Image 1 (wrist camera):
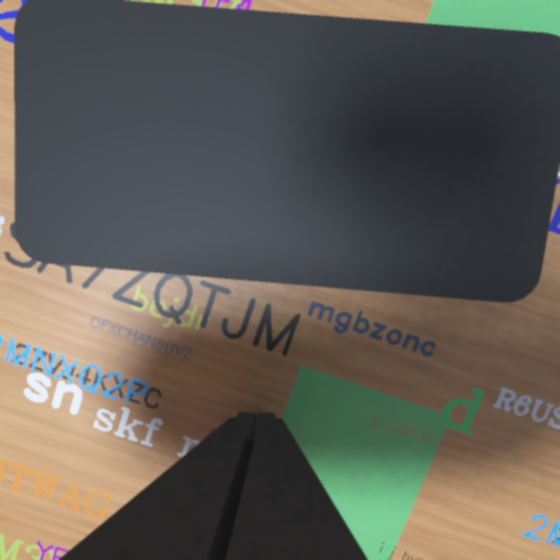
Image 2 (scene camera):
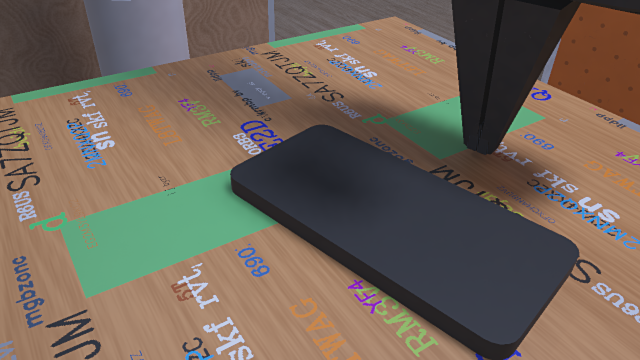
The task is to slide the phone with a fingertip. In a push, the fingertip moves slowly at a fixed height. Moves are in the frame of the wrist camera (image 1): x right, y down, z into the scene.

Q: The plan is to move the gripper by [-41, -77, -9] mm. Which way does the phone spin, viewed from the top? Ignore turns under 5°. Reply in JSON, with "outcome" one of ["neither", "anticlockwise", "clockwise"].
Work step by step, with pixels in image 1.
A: The push goes from [256, 430] to [118, 183].
In image 1, it goes mostly up.
The center of mass is at [283, 156].
The push's line passes left of the center of mass.
Pushing up, left of the center of mass, turns it clockwise.
Answer: {"outcome": "clockwise"}

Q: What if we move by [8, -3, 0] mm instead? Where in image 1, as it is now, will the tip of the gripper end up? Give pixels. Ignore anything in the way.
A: [280, 422]

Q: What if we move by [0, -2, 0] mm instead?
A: [256, 424]

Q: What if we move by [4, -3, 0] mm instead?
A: [269, 420]
